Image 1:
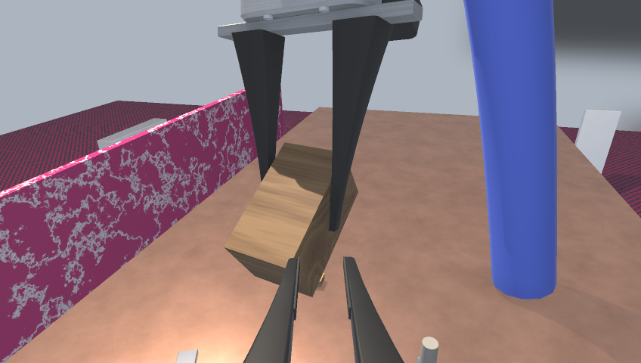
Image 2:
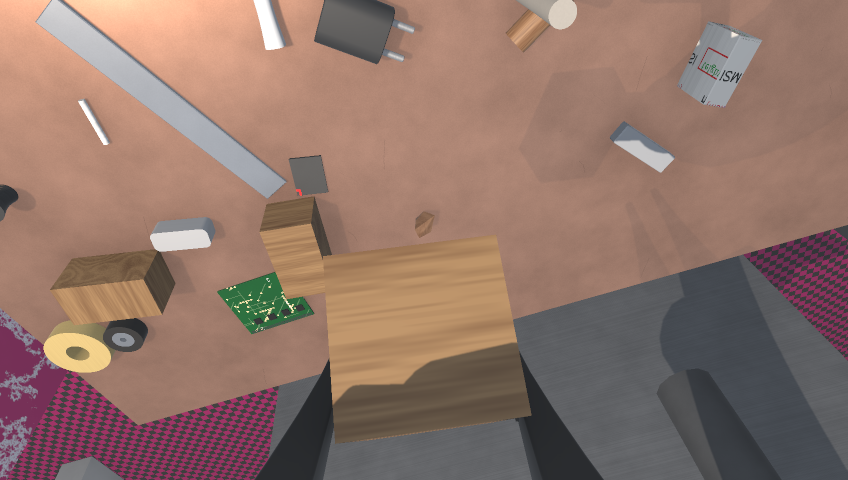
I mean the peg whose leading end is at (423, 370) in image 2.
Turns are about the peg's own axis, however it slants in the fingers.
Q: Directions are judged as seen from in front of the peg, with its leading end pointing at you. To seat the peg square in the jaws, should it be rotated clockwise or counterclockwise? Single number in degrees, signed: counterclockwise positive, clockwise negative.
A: +7
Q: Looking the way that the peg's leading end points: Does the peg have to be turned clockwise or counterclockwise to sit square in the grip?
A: Clockwise
